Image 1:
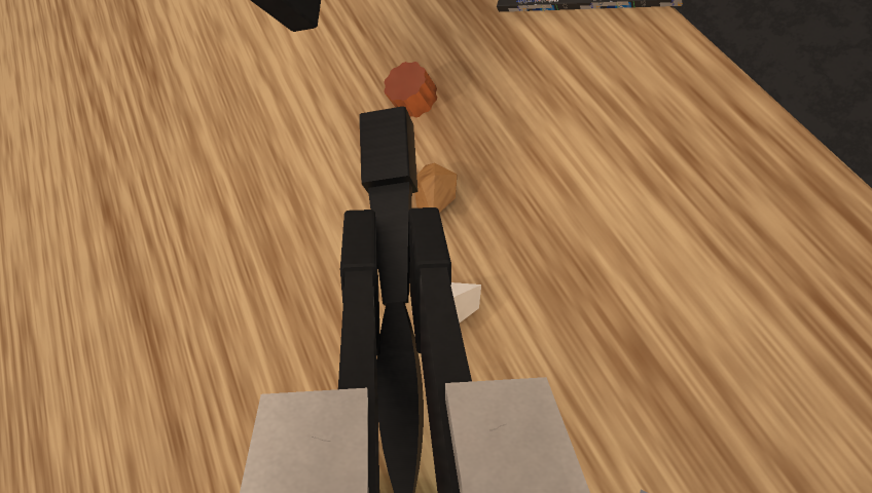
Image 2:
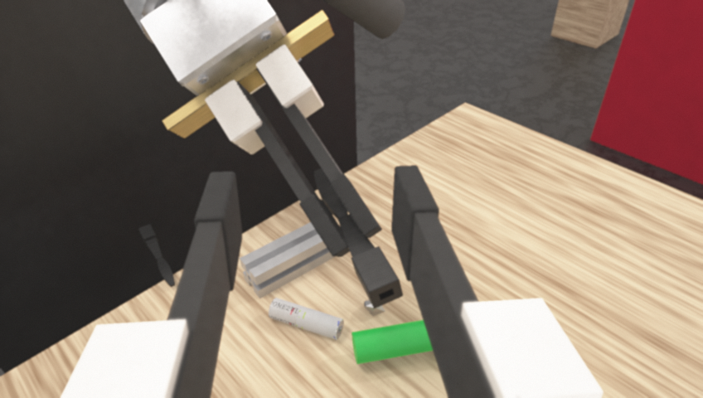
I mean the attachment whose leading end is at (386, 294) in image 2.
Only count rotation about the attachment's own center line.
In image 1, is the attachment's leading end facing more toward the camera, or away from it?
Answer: away
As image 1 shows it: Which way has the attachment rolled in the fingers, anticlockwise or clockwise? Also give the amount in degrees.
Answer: anticlockwise, 15°
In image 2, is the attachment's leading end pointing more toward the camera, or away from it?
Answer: toward
